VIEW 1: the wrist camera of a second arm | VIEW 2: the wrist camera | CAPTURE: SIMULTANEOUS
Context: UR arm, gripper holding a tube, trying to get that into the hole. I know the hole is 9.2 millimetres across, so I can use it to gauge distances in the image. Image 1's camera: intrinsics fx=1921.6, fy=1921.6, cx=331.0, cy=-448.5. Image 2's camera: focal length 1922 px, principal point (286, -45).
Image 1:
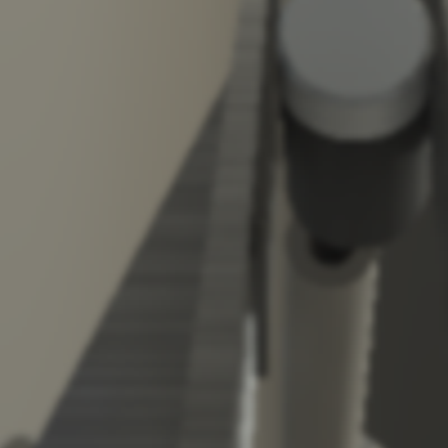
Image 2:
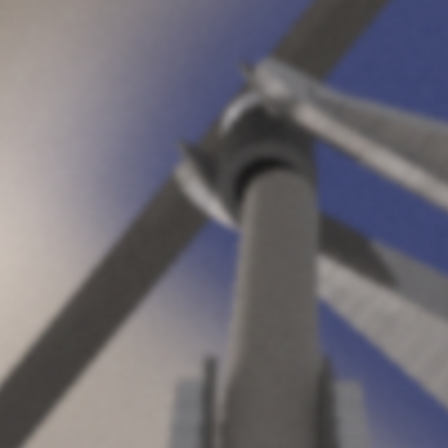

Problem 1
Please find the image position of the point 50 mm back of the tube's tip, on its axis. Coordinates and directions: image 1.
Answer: (320, 439)
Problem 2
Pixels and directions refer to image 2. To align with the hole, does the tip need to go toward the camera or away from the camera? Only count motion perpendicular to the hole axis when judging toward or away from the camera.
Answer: away
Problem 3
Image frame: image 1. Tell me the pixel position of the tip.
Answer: (331, 242)
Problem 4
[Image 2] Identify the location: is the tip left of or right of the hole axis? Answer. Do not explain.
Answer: right
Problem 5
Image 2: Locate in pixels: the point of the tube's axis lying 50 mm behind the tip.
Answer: (274, 351)
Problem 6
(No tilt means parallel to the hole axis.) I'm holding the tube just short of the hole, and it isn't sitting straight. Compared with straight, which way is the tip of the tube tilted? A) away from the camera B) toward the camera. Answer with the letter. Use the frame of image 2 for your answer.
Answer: A
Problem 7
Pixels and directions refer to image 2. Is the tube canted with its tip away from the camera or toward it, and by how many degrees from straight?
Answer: Tip away from the camera, 3°
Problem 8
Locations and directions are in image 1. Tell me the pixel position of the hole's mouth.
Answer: (356, 181)
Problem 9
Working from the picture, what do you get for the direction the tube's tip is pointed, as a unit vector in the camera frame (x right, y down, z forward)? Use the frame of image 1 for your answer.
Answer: [0.02, -0.70, -0.71]
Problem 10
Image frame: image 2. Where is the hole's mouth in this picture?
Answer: (267, 189)
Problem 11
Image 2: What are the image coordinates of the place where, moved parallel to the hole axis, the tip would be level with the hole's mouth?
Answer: (280, 177)
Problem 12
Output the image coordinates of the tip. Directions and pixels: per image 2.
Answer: (280, 205)
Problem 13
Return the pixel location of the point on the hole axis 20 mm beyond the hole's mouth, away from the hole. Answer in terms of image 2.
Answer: (267, 246)
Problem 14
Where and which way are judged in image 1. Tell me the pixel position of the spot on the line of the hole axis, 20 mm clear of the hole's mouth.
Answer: (357, 286)
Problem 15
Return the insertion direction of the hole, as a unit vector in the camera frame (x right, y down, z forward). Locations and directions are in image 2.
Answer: [0.00, -0.22, 0.98]
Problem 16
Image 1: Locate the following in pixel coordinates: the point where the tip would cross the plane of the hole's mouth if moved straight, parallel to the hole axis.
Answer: (329, 184)
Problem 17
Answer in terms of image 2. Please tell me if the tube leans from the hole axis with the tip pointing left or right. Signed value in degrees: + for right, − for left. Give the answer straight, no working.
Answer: +1
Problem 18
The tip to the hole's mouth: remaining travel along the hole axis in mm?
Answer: 10.6 mm
